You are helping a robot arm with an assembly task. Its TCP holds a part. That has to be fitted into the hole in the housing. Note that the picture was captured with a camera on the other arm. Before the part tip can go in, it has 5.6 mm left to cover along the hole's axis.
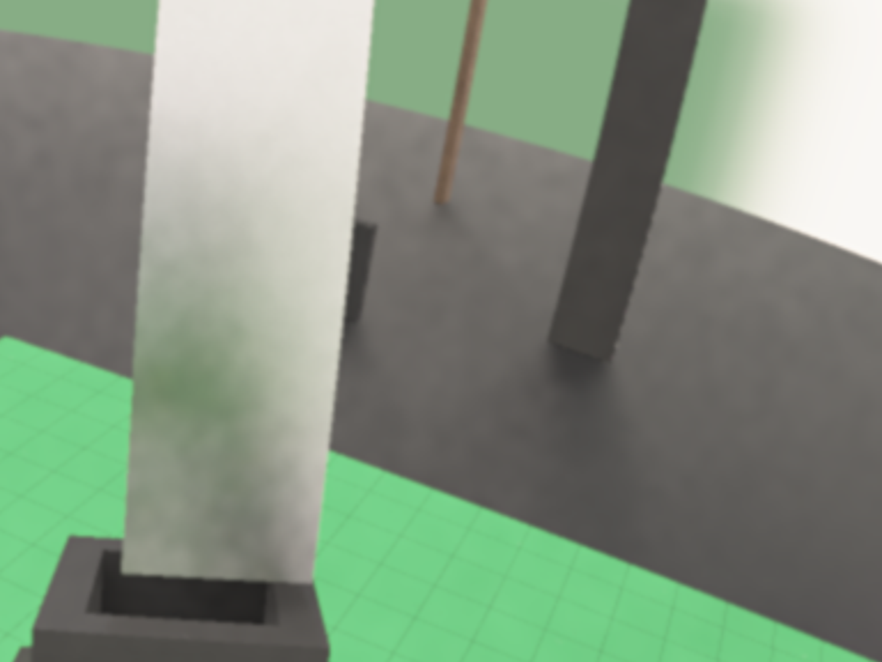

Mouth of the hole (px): (184,585)
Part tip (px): (213,544)
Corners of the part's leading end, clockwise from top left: (127,510), (291,519), (312,583), (121,572)
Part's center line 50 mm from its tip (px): (240,221)
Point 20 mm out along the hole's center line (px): (192,459)
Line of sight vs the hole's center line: 69 degrees
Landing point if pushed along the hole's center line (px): (210,577)

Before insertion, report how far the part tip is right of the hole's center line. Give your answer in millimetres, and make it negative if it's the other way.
4.0

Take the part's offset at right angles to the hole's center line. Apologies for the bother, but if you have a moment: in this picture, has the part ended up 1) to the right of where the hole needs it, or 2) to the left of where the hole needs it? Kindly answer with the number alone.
1

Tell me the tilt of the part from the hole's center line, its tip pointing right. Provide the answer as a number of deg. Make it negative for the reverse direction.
-1

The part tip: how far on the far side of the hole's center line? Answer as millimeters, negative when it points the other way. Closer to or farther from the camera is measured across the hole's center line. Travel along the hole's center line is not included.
4.1

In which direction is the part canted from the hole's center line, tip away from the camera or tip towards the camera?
Away
